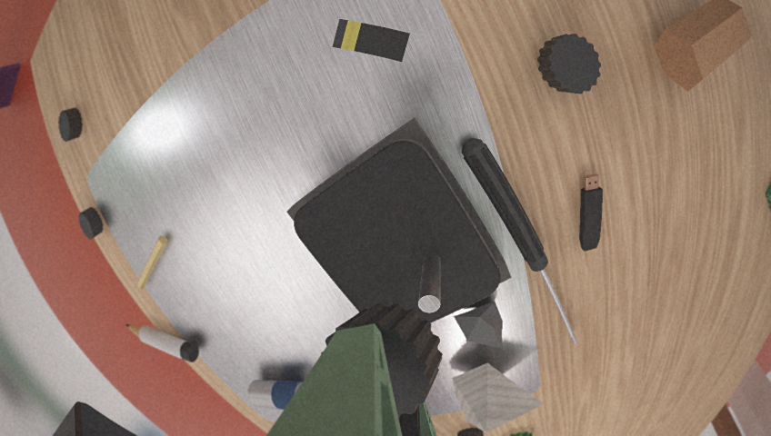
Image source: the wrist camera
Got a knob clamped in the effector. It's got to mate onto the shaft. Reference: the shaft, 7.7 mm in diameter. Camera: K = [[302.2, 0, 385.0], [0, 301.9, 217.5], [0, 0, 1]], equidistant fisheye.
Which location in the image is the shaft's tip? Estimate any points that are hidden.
[429, 304]
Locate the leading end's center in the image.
[392, 350]
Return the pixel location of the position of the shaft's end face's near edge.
[430, 295]
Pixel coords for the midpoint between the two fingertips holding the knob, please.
[385, 365]
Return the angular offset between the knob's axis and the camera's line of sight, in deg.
32
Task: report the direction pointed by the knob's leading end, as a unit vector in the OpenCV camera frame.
[0.36, -0.02, 0.93]
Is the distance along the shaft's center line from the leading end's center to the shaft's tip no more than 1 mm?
No
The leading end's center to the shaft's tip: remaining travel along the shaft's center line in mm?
29 mm
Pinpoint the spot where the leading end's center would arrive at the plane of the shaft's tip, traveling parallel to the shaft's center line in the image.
[404, 288]
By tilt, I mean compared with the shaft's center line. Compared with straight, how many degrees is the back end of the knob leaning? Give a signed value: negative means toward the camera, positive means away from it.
-18°
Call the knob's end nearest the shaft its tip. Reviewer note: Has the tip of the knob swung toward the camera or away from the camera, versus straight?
The tip has swung 18° away from the camera.
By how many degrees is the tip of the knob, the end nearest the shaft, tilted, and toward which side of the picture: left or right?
13° to the right
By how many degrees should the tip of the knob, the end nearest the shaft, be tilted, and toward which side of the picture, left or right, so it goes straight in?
13° to the left
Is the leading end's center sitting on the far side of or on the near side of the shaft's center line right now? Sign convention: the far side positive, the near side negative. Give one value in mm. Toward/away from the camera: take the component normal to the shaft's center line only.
-5
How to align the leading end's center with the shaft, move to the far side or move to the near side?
Far side
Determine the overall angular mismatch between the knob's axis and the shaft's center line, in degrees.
22
